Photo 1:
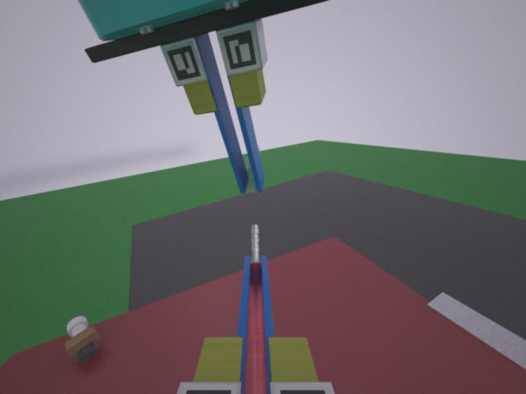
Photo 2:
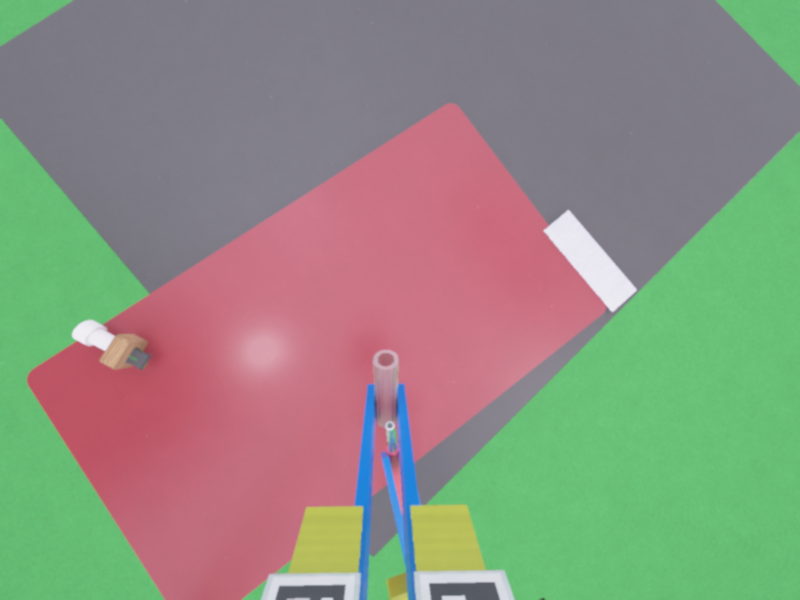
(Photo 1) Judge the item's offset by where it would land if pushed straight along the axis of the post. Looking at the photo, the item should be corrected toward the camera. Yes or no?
No

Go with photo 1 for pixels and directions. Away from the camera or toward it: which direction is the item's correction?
Away from the camera.

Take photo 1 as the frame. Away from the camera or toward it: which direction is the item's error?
Toward the camera.

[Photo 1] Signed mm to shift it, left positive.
-2.2 mm

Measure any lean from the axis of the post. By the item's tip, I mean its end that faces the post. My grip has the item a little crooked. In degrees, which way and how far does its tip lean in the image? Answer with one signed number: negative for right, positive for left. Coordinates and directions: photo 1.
3.9°

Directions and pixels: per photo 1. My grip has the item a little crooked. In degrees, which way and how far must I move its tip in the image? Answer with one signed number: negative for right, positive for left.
-3.9°
